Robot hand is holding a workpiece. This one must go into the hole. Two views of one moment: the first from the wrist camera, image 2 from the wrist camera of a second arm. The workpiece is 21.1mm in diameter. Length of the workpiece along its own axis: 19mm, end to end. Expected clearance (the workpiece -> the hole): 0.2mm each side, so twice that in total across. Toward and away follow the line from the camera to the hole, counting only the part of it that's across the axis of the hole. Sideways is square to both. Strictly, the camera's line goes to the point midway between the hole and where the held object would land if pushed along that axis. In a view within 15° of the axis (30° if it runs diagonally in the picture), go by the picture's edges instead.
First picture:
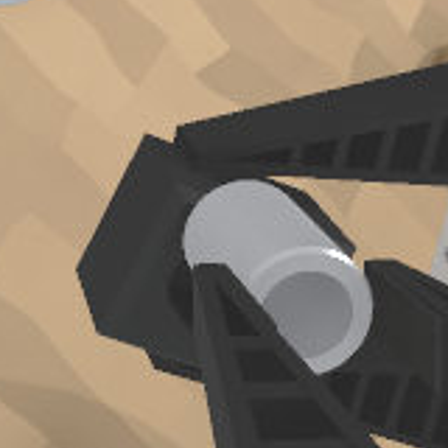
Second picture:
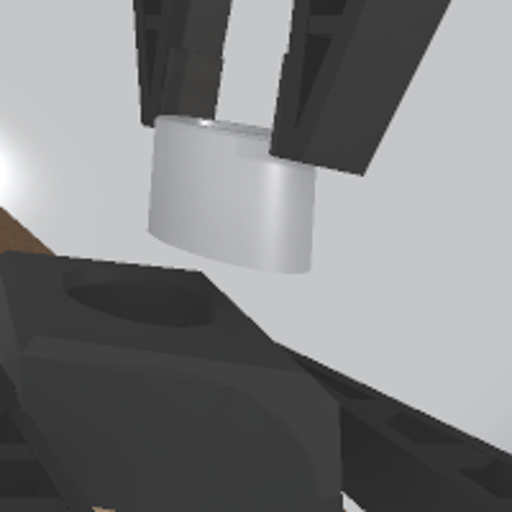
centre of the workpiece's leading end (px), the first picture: (243, 237)
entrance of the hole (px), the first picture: (224, 289)
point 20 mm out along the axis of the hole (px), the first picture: (278, 382)
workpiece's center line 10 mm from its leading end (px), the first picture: (273, 274)
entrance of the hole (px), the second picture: (134, 294)
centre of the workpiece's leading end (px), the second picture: (224, 246)
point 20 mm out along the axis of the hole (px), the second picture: (132, 164)
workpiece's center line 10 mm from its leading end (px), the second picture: (228, 183)
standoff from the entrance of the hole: 6.7 mm
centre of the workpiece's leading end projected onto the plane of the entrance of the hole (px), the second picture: (225, 289)
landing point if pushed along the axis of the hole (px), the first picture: (226, 212)

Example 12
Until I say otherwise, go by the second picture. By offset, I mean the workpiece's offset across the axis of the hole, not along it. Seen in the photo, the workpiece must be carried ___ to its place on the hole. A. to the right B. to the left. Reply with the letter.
B

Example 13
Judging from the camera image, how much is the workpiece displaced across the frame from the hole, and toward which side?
12.1 mm toward the right

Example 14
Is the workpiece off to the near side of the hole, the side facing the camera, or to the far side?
far

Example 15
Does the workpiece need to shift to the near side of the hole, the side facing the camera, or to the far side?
near

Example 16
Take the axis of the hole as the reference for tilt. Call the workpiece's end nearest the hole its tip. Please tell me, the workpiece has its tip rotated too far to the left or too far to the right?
Too far to the left.

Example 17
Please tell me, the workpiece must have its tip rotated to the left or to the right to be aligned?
To the right.

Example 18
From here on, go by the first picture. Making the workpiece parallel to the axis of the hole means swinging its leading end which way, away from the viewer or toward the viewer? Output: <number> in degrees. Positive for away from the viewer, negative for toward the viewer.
-4

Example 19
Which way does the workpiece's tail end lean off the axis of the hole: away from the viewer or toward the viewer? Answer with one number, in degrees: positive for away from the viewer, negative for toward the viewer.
-4
